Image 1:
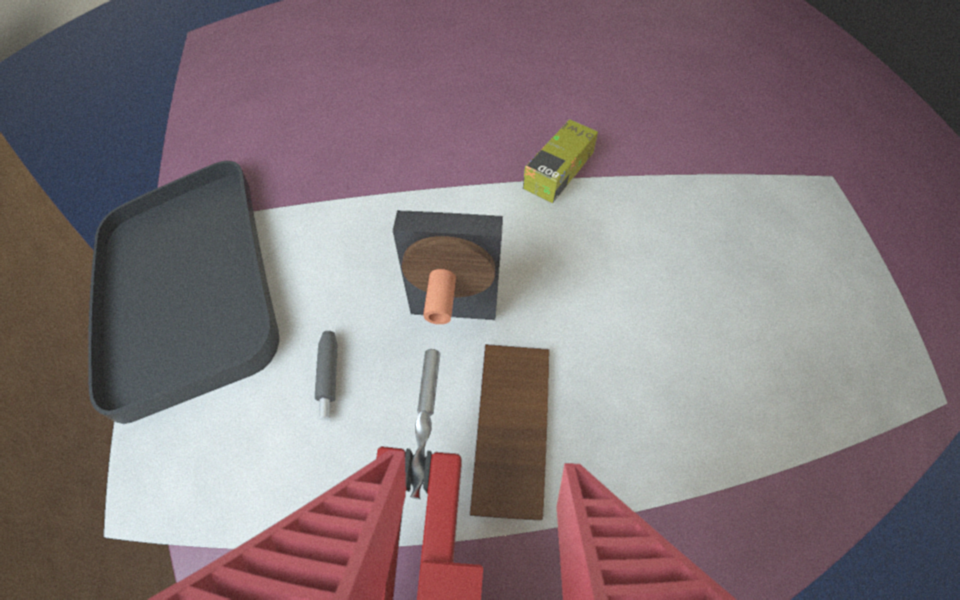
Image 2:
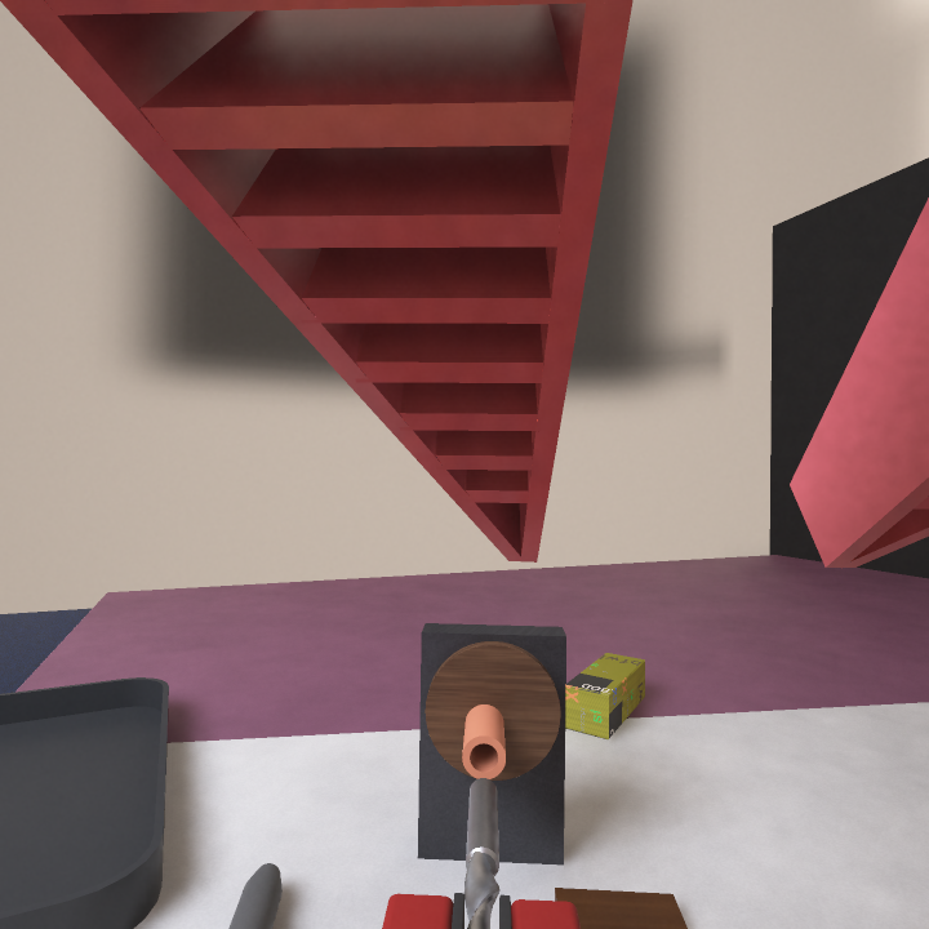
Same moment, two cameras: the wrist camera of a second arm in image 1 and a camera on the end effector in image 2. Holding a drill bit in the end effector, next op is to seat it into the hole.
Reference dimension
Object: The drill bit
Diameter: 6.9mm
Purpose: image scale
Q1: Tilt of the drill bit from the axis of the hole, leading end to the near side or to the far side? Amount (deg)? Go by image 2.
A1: 0°

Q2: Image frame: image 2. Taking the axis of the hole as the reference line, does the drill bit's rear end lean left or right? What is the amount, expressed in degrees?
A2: 0°
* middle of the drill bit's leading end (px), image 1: [432, 351]
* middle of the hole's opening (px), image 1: [437, 318]
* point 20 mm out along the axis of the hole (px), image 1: [431, 359]
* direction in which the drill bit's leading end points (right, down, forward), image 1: [0.07, -0.85, 0.52]
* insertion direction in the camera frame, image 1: [0.07, -0.85, 0.52]
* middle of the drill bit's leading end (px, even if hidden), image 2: [483, 790]
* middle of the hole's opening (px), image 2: [484, 757]
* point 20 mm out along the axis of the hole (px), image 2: [483, 798]
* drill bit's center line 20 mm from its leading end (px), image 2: [482, 841]
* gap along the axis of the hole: 16 mm
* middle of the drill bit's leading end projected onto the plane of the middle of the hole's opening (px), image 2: [483, 758]
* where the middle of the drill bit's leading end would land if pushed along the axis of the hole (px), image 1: [437, 318]

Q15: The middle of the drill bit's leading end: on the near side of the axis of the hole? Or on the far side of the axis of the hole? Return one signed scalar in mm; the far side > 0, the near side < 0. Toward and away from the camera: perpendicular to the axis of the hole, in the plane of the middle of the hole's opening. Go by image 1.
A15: 0
